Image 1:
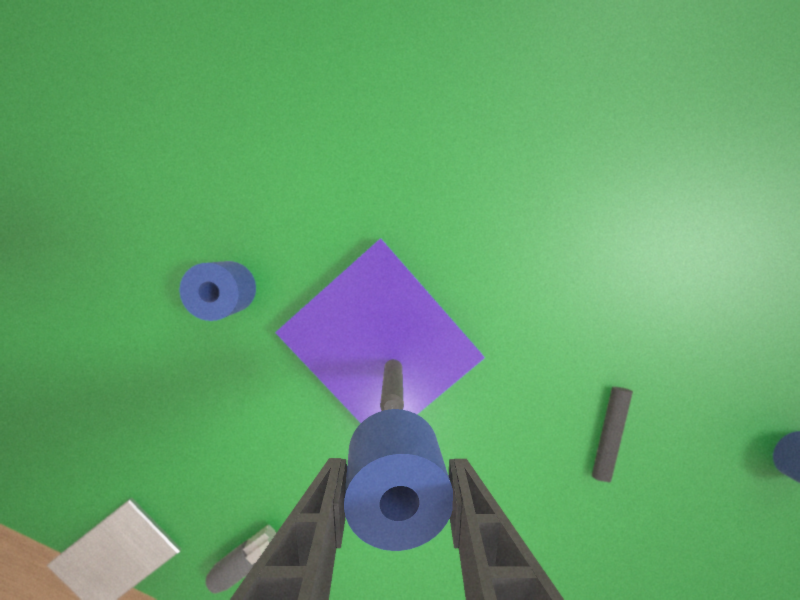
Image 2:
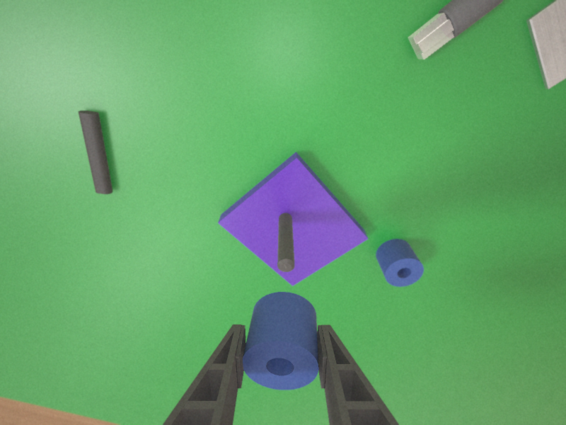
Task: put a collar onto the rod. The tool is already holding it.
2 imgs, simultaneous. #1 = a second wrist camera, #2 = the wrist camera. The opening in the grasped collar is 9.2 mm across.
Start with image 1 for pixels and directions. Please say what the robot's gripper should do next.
Swing the collar's tail end 4° left and 3° towards the camera, pivoting on its leading end. Move the collar 1 mm left. Then guide it straight on.
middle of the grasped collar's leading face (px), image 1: (393, 449)
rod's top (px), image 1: (391, 407)
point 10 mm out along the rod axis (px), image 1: (391, 419)
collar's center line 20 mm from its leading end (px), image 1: (399, 498)
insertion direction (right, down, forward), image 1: [-0.01, -0.14, 0.99]
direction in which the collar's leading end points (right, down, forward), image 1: [-0.08, -0.19, 0.98]
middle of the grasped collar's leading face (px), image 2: (284, 315)
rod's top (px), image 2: (286, 267)
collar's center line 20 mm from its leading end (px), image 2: (280, 362)
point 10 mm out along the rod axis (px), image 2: (286, 282)
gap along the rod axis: 28 mm
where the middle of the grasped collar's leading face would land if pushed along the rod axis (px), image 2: (284, 266)
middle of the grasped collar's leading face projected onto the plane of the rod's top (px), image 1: (394, 408)
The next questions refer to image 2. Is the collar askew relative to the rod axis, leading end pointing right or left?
right
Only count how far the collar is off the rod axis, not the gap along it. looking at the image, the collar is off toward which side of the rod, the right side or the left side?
the left side
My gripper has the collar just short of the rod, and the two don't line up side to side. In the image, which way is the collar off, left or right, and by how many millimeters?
Left, 1 mm
